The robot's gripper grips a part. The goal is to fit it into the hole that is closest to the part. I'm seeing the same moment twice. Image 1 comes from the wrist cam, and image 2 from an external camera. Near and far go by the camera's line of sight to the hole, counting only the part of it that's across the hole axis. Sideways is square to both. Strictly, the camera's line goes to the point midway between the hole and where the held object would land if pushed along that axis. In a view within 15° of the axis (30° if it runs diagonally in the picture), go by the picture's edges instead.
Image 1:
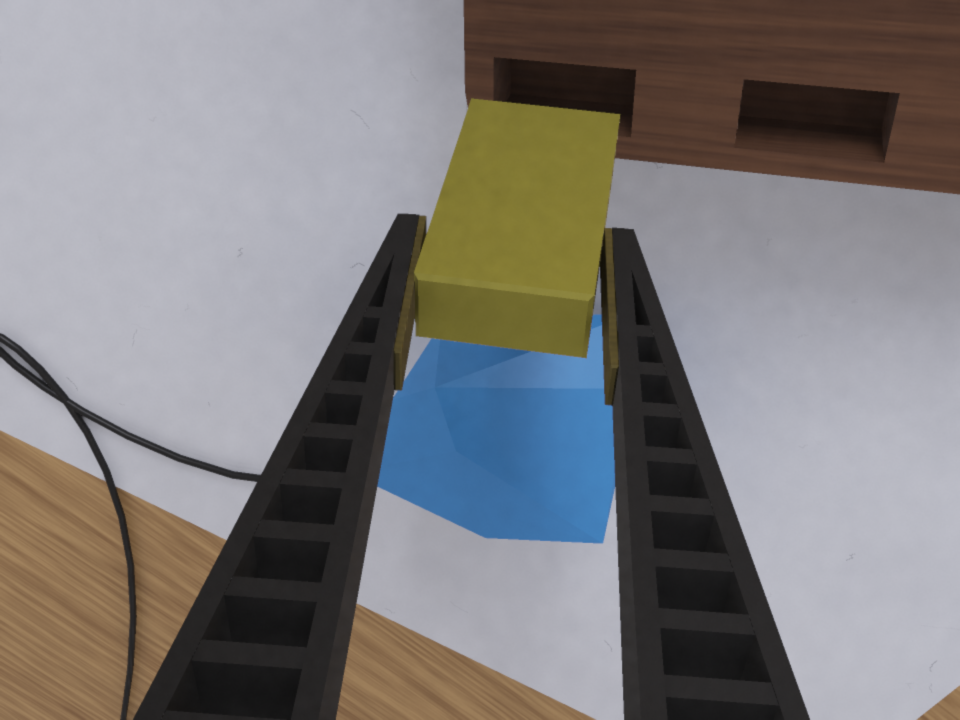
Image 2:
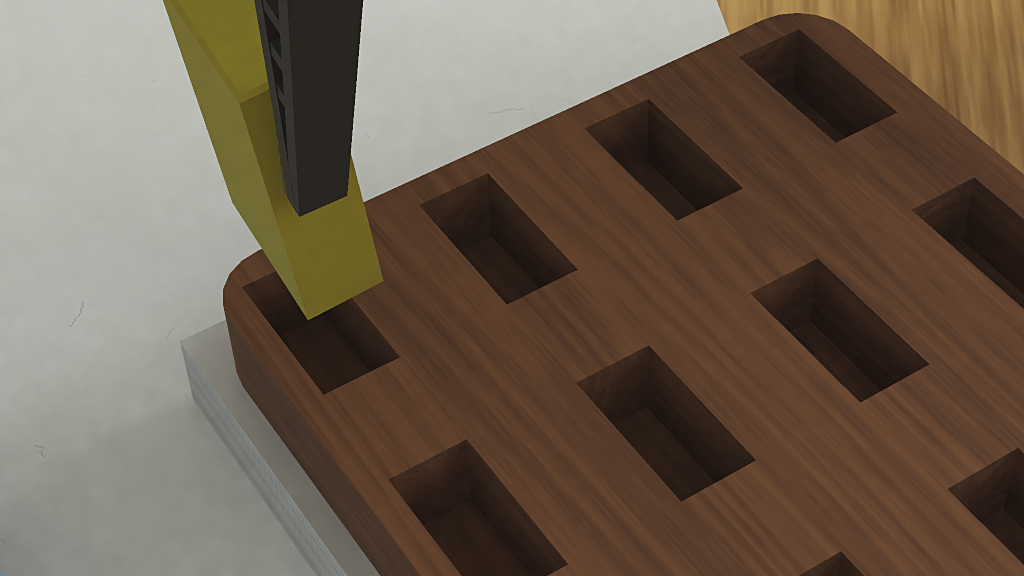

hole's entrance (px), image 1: (562, 97)
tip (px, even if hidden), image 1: (543, 135)
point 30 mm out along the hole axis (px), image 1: (533, 158)
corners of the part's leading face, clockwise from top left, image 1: (475, 100), (616, 115), (609, 169), (474, 154)
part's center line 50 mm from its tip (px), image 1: (506, 296)
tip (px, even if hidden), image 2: (307, 243)
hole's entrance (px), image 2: (319, 321)
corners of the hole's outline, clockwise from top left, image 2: (241, 287), (315, 252), (400, 357), (323, 394)
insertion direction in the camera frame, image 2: [0.03, 0.68, 0.73]
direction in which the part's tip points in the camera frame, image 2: [0.10, 0.57, 0.81]
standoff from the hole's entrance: 19 mm
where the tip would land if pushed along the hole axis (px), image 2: (318, 320)
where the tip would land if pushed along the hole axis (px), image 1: (561, 97)
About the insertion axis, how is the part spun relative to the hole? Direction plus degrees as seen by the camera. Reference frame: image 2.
CW 3°
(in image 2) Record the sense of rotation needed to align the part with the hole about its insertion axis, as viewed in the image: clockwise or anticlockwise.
anticlockwise
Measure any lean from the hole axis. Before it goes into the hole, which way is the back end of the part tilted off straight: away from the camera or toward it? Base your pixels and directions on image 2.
The back end is tilted 7° toward the camera.
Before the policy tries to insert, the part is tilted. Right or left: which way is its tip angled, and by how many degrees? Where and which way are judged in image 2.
Right, 5 degrees
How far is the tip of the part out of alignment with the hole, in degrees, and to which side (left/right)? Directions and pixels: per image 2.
5 degrees, right
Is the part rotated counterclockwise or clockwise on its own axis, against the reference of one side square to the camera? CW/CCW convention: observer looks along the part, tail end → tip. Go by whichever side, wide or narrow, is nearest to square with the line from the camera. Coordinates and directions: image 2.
counterclockwise
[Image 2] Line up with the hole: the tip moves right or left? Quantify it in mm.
0 mm
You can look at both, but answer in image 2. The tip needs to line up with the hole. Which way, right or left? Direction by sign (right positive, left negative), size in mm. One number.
0
